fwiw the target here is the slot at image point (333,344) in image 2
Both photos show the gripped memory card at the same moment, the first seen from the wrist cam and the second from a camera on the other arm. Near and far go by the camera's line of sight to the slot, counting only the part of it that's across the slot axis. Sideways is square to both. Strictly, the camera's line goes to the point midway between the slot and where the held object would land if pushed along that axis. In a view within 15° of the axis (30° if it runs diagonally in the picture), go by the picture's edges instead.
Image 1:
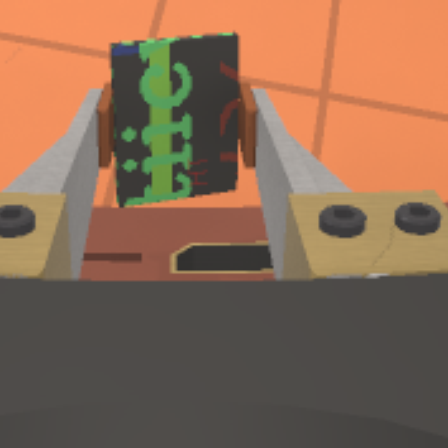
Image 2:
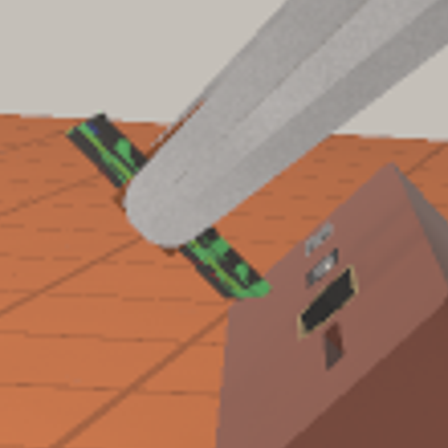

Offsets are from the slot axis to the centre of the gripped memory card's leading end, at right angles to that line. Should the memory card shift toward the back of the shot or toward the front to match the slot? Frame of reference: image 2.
Toward the front
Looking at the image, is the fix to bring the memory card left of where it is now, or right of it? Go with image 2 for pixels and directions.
The fix is to bring it right.
